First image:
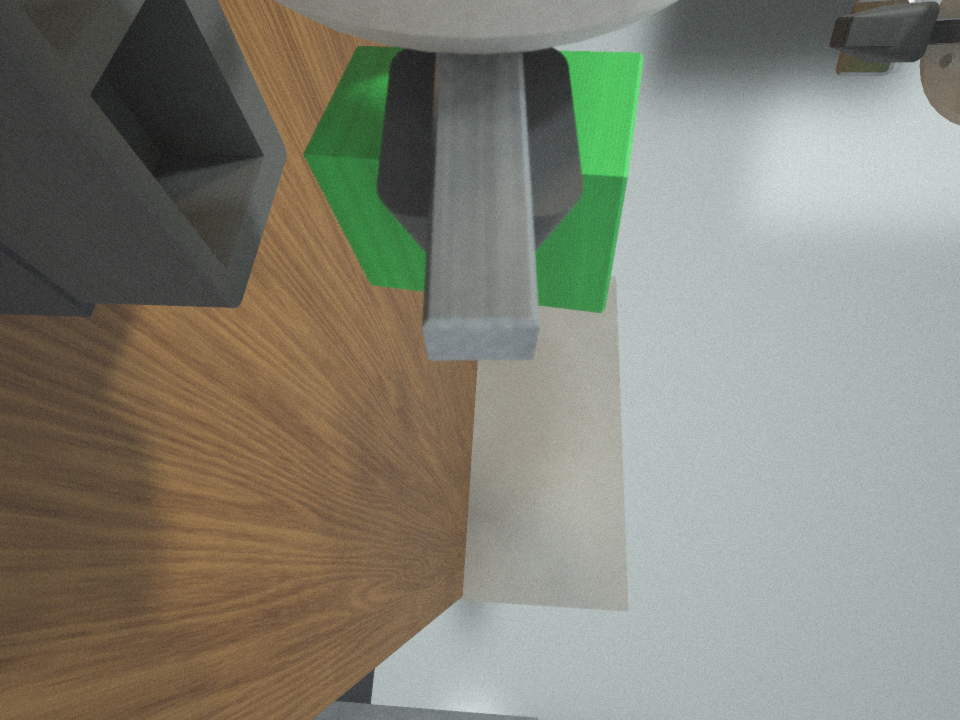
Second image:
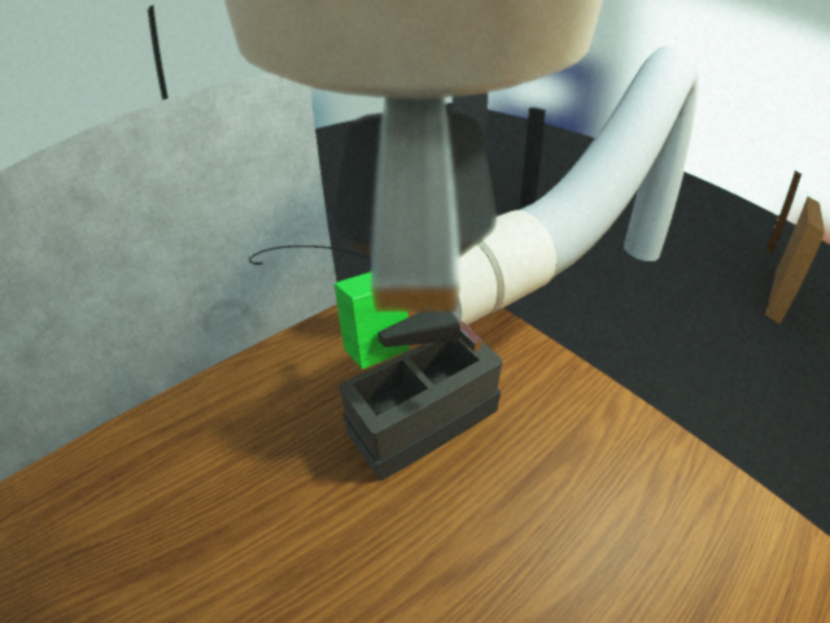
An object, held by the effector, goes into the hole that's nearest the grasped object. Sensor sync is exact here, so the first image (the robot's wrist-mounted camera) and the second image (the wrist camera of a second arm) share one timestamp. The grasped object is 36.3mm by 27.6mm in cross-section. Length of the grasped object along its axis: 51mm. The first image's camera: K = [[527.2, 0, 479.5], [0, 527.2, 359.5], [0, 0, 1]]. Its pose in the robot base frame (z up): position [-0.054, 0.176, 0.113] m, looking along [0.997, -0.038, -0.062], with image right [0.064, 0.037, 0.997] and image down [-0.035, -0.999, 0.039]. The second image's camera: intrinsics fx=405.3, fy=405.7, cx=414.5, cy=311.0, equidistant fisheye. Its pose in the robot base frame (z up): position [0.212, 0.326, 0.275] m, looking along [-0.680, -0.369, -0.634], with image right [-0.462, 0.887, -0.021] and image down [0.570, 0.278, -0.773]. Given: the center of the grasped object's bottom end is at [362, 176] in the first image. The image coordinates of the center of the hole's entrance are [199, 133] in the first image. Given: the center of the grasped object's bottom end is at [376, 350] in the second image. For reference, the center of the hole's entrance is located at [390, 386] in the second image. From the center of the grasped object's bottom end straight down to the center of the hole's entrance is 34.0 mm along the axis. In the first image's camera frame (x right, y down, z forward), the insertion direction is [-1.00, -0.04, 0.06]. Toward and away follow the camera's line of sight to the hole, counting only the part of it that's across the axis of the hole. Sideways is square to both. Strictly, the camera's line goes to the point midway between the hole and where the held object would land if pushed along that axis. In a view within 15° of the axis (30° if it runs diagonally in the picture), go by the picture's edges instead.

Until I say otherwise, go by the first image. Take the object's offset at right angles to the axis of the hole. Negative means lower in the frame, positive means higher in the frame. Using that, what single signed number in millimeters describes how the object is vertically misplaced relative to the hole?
-7.7 mm
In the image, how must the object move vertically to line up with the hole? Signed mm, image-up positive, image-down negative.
+7.7 mm
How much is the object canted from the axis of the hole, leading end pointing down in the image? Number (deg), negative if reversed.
-3
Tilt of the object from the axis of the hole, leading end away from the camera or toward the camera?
away
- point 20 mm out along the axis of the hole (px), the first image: [294, 134]
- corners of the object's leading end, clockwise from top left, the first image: [354, 51], [401, 191], [368, 280], [302, 154]
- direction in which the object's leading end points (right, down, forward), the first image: [-0.97, -0.14, 0.20]
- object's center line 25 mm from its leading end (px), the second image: [372, 319]
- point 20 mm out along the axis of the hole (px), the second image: [388, 368]
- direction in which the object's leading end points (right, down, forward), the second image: [0.04, 0.87, 0.49]
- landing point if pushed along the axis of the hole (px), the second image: [380, 382]
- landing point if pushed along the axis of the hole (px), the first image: [199, 173]
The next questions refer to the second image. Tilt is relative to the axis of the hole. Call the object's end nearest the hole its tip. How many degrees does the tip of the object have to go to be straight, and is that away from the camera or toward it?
10°, away from the camera
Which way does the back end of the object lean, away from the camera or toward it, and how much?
Away from the camera, 10 degrees.
